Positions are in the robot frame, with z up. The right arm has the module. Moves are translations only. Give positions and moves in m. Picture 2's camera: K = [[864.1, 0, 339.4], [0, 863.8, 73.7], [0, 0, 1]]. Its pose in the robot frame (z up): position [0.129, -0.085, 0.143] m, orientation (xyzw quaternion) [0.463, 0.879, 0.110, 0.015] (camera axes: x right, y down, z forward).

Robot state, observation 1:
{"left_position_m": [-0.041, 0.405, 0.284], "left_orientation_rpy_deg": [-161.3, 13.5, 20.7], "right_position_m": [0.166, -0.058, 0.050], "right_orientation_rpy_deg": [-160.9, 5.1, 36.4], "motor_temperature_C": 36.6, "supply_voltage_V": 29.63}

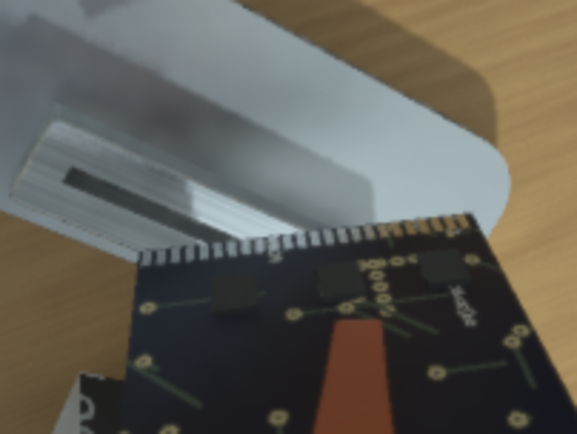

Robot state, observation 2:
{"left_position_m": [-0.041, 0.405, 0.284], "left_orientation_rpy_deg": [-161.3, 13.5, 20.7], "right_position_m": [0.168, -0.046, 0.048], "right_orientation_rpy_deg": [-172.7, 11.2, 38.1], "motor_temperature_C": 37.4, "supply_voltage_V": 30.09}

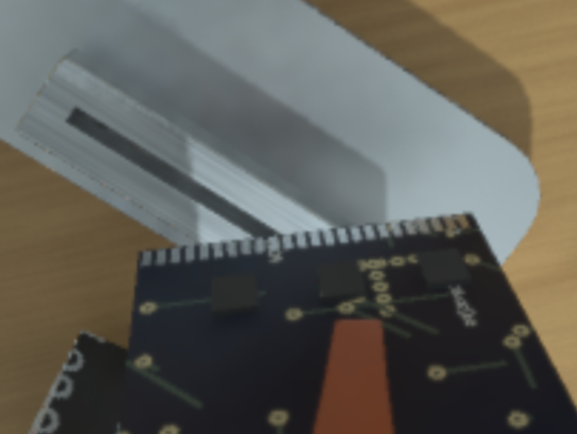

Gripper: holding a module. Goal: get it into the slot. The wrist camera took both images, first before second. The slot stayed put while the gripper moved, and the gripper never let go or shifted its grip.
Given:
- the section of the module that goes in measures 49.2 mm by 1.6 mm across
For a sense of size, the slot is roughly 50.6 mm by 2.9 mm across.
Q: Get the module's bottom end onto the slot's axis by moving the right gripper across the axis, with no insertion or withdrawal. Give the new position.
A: [0.175, -0.059, 0.048]

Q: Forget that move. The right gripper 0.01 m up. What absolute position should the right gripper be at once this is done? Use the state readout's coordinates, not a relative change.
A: [0.168, -0.046, 0.058]
